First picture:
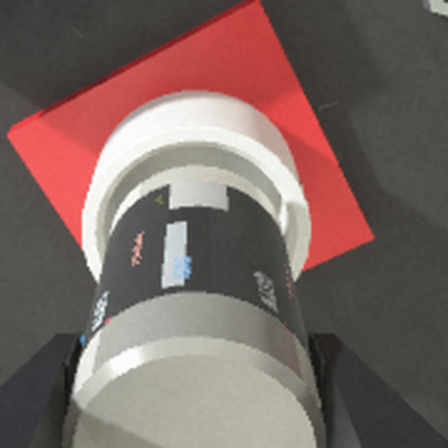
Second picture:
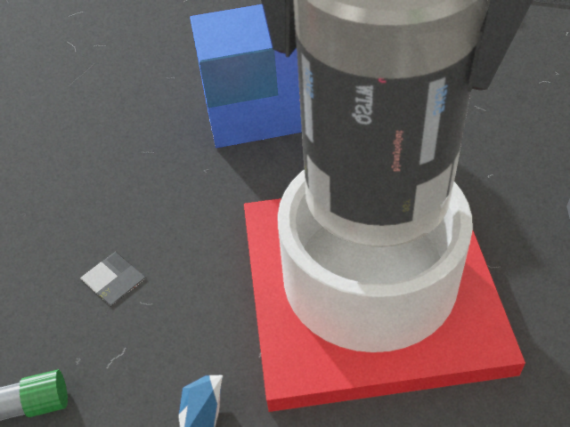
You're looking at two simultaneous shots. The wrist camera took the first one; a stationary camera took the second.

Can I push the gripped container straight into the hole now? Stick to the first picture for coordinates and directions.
Yes. It's lined up and straight, so push it straight in.
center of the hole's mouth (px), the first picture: [196, 236]
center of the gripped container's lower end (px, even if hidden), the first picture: [196, 243]
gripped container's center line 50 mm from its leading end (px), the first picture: [195, 357]
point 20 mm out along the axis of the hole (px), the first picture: [196, 273]
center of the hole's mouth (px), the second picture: [373, 214]
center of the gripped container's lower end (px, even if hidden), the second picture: [377, 194]
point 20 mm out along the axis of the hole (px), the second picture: [376, 171]
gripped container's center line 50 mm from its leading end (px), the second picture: [384, 62]
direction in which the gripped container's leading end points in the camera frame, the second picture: [0.06, 0.65, 0.76]
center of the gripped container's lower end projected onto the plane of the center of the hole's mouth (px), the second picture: [376, 210]
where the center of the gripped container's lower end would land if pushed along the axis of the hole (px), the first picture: [196, 230]
